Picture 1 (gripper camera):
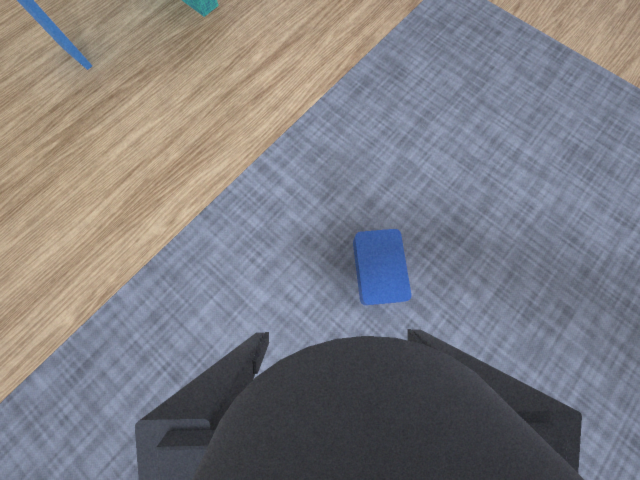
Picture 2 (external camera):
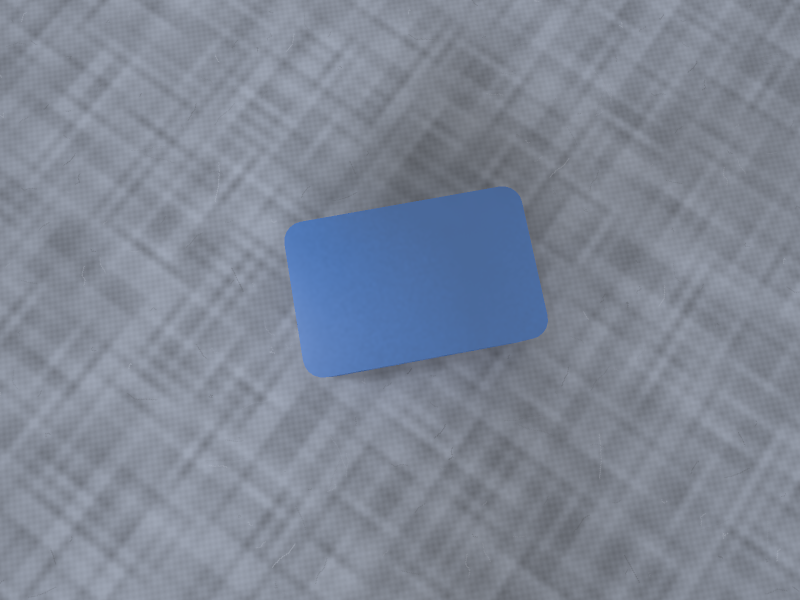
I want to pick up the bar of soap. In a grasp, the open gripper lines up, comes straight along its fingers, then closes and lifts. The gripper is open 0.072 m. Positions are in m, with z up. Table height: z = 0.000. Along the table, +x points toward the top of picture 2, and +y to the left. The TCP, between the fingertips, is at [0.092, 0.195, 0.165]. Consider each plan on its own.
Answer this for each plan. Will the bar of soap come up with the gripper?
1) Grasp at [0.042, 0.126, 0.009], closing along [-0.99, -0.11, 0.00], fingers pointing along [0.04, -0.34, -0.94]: Yes
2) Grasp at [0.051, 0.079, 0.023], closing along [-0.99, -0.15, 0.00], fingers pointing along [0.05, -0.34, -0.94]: No
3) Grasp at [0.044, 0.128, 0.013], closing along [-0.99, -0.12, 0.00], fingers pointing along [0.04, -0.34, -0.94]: Yes
